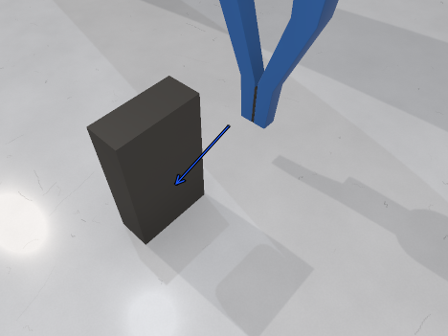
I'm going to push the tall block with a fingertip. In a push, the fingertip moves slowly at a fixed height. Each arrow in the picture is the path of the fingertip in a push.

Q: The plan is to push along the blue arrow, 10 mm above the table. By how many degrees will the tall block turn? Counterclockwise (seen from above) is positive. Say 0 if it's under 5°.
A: 0
